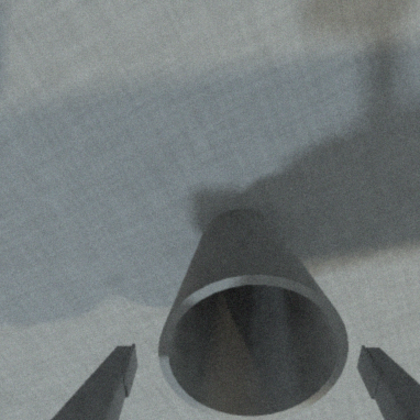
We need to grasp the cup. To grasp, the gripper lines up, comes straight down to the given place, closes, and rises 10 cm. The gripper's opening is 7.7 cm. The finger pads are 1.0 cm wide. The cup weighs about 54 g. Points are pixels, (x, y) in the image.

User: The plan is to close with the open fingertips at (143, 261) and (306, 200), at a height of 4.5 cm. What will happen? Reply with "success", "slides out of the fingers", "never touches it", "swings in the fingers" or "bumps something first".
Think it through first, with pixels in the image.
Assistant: Way in: clear.
The fingers overlap it by 4.6 cm from their tips.
They meet a corner or a slope.
That's too steep for friction to hold.
Answer: slides out of the fingers
